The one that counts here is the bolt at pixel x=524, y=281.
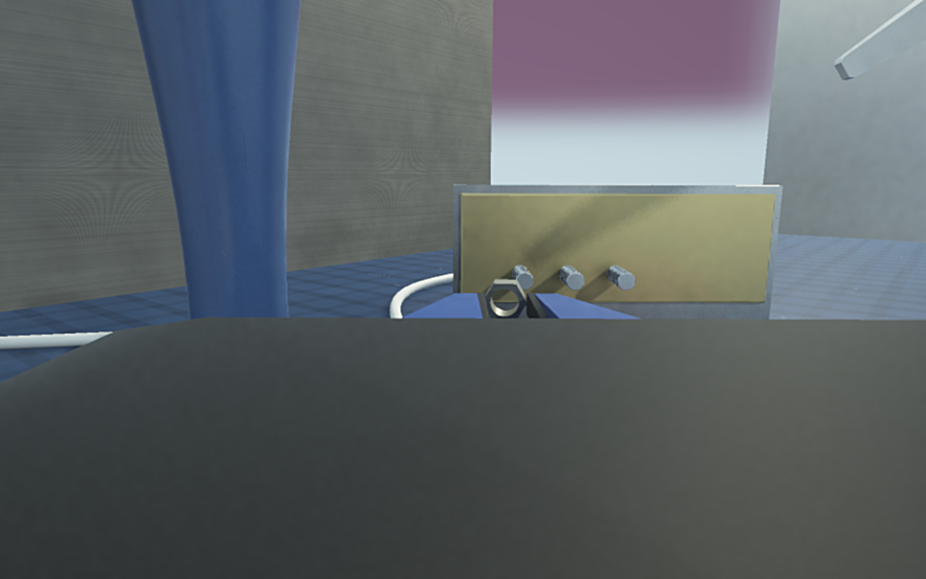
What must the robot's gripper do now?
Tilt the held hex nut's tail end 6.6° right and 2.7° up in the image, pivoting on its leading end. Move the held hex nut 9 mm right and 3 mm down in the image. Then guide it straight on.

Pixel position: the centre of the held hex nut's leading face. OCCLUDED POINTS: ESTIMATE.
(505, 297)

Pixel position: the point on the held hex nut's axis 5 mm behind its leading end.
(504, 302)

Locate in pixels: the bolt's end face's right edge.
(533, 281)

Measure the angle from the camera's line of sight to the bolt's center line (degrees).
11.5

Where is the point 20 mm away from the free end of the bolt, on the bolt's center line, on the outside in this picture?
(531, 292)

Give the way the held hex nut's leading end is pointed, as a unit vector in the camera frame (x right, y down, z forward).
[0.12, -0.24, 0.96]

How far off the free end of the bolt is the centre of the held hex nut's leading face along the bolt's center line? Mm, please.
Hard to tell from nearly end-on: probably 41 to 62 mm. A look from the side would help.

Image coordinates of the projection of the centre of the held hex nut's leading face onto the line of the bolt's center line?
(542, 310)

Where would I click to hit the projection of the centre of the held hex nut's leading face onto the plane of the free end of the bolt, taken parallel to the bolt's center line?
(495, 271)
